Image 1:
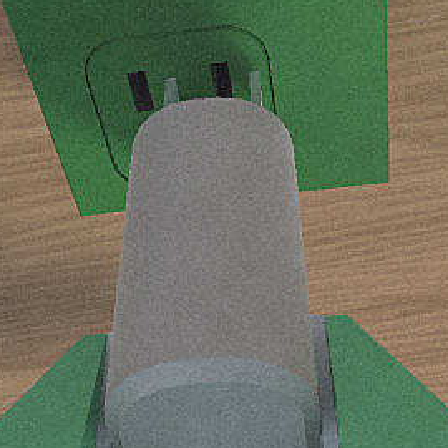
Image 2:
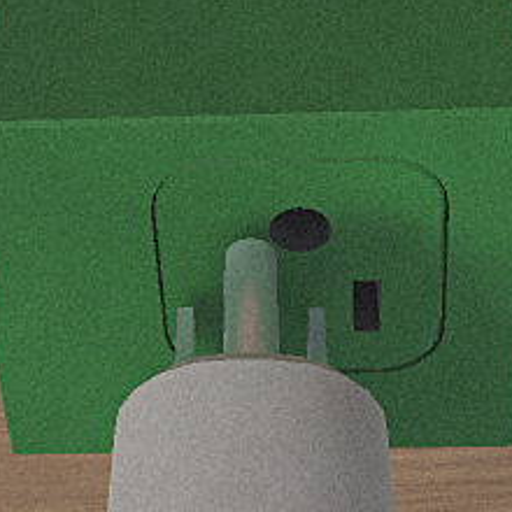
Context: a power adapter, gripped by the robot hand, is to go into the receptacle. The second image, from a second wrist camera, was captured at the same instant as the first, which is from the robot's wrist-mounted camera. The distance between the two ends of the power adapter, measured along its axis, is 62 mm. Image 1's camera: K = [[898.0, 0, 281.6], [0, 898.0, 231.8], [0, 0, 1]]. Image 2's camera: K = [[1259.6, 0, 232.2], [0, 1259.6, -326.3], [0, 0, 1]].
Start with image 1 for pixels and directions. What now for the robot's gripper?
Tilt the power adapter's rear end 2 degrees away from the viewer, pivoting on its tip. Turn it 3 degrees anticlockwise, as seen from its rear end. Shift the power adapter 4.9 mm to the left and 0.8 mm away from the viewer. Then guide it straight in.
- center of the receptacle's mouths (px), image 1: (186, 113)
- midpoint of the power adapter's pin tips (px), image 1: (218, 117)
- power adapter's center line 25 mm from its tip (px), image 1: (218, 226)
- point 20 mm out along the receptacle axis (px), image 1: (184, 200)
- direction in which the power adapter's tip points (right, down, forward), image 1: [-0.05, -0.69, 0.72]
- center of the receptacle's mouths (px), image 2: (301, 272)
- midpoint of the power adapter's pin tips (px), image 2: (250, 291)
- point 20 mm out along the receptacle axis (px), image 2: (310, 479)
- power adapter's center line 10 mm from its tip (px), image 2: (251, 392)
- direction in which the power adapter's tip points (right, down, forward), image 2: [0.01, -0.47, 0.88]
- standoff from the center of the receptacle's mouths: 2.0 mm
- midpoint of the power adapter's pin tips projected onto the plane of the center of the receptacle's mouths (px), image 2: (250, 273)
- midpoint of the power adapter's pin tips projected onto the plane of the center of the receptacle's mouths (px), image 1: (218, 109)
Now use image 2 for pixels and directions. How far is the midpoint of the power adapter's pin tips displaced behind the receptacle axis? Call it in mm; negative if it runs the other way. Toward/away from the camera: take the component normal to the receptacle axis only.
0.1
